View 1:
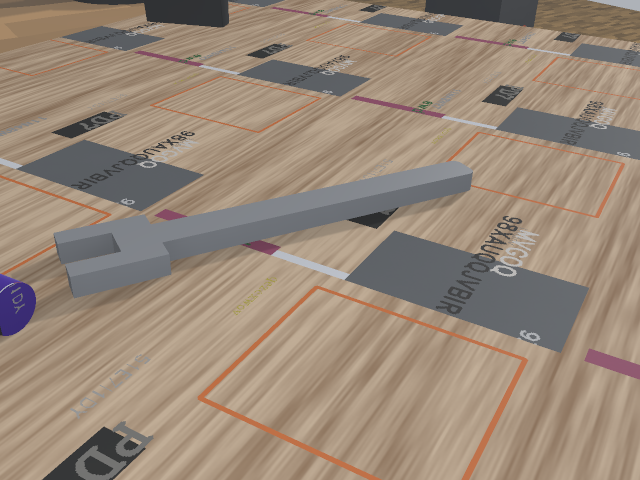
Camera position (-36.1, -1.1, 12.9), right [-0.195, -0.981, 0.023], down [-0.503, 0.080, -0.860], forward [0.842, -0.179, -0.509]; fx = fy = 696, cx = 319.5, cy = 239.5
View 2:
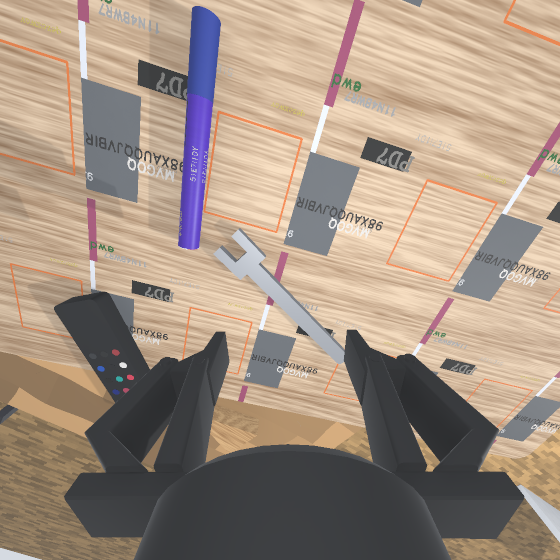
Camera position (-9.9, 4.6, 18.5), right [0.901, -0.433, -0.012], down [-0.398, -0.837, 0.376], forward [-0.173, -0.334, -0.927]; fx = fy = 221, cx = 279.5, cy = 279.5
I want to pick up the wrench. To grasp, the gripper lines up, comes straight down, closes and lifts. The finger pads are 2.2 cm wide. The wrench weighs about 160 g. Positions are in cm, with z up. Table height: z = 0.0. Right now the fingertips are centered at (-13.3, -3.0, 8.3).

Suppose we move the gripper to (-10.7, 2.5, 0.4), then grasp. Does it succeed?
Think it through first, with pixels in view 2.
Open fingertips: (242, 221) and (326, 219)
Their height above the table: 0.4 cm
Way in: a finger hits the wrench at (237, 236).
Answer: No.
